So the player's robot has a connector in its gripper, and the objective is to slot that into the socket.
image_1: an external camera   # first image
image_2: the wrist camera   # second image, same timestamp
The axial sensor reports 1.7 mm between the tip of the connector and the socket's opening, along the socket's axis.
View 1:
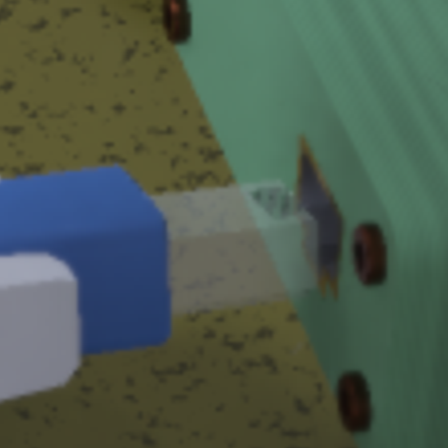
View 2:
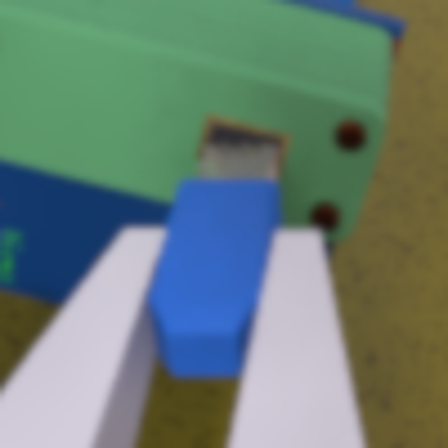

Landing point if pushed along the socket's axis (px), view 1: (318, 231)
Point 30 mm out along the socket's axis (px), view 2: (215, 251)
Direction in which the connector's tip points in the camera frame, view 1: [0.96, -0.11, 0.25]
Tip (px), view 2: (241, 161)
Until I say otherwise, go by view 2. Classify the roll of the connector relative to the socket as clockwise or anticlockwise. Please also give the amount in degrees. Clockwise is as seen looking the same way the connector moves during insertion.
17° anticlockwise
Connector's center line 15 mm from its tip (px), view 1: (146, 253)
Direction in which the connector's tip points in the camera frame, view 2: [-0.02, -0.60, 0.80]
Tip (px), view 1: (300, 233)
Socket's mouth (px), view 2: (242, 148)
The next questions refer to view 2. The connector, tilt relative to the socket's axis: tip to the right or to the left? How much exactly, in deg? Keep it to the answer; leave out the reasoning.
2° left
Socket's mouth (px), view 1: (318, 215)
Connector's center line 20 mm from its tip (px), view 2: (227, 230)
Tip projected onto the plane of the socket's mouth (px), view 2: (242, 156)
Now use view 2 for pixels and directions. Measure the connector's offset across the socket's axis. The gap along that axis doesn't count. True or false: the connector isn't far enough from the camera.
False
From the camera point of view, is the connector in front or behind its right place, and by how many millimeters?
Behind, 2 mm
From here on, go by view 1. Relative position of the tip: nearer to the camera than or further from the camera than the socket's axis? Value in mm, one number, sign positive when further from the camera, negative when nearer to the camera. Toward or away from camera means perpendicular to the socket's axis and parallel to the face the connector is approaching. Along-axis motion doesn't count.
1
